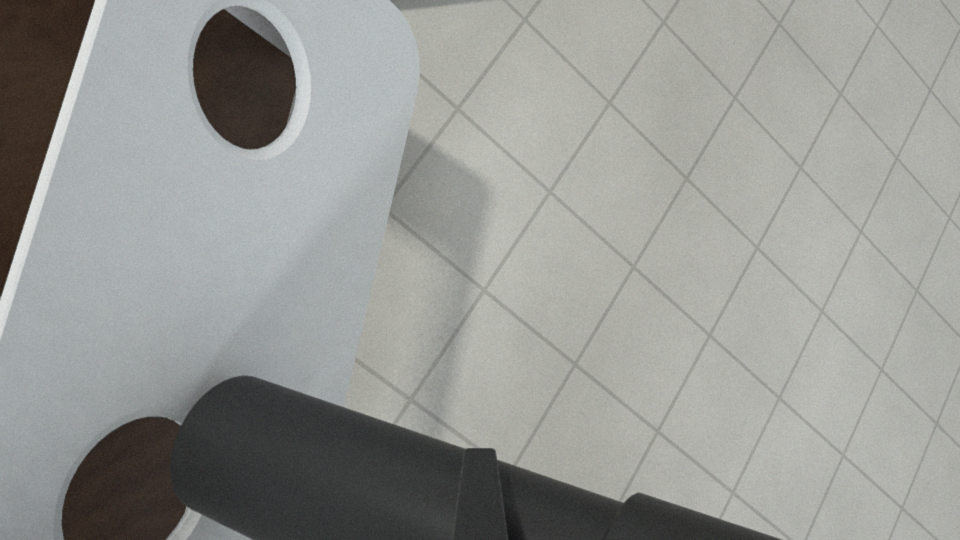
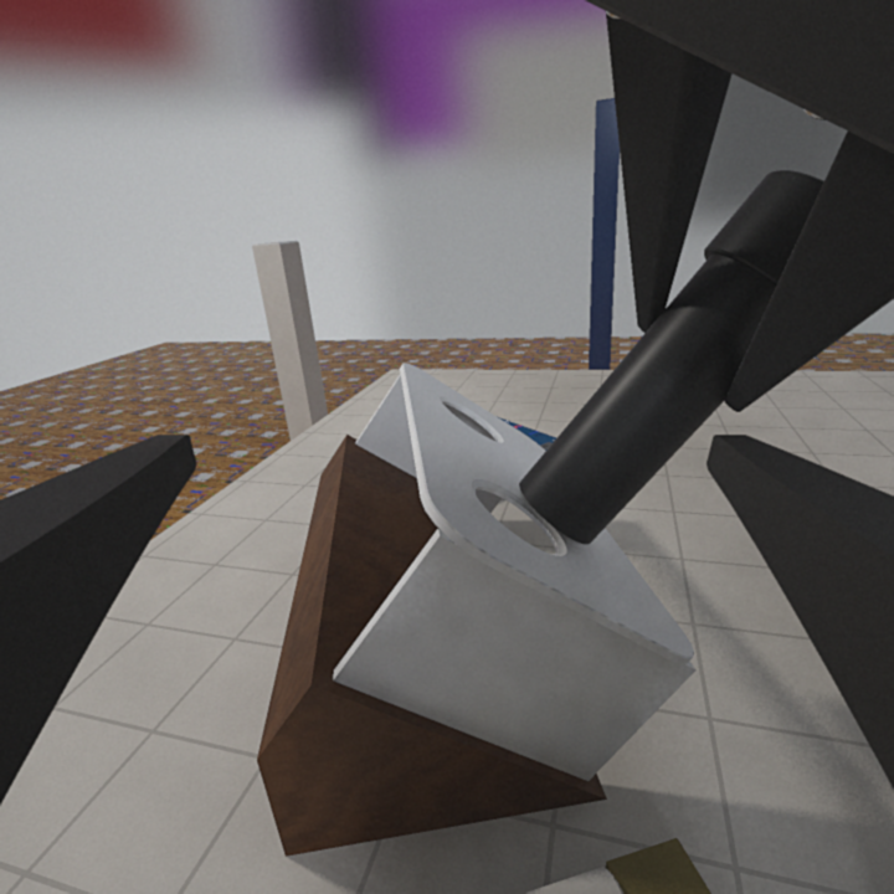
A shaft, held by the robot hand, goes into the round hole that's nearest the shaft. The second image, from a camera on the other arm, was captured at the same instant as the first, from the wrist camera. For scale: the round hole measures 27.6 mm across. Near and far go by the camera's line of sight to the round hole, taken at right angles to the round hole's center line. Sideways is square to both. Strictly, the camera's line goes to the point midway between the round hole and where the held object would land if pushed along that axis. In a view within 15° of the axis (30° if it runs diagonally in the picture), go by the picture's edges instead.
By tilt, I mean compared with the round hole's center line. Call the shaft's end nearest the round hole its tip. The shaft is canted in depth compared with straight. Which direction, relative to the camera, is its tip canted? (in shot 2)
Away from the camera
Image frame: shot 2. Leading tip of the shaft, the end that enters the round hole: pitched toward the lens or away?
Away
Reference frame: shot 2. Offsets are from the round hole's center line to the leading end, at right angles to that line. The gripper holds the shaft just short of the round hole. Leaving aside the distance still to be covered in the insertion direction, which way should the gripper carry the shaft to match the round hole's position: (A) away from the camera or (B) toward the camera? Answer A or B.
B
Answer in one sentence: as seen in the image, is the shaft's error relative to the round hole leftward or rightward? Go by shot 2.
Its error is rightward.
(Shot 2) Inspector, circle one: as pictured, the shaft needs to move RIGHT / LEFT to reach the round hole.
Left
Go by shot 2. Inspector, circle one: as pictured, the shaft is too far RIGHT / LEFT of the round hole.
Right
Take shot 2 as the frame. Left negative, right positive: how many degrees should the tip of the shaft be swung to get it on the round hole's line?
2.9°
